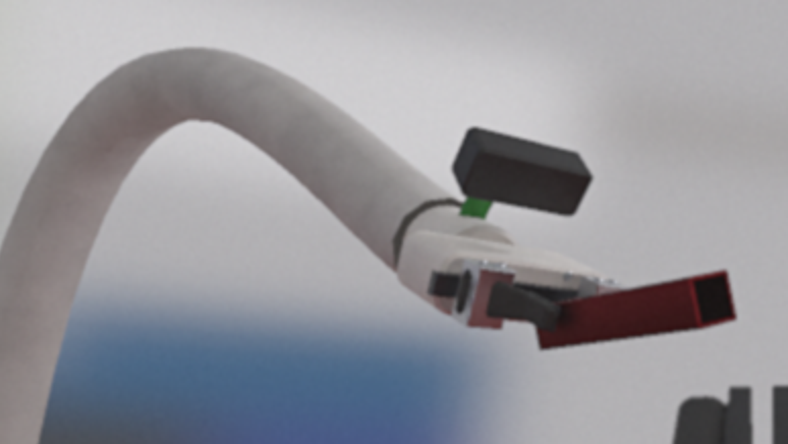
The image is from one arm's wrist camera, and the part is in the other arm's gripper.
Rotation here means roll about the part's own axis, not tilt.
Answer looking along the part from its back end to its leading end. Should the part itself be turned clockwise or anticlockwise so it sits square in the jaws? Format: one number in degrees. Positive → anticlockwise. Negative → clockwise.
16
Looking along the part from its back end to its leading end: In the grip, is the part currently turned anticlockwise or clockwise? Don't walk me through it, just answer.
Clockwise
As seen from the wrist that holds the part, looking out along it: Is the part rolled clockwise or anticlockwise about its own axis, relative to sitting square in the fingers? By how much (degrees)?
16° clockwise
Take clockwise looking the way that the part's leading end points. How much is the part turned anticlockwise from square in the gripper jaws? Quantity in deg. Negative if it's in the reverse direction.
-16
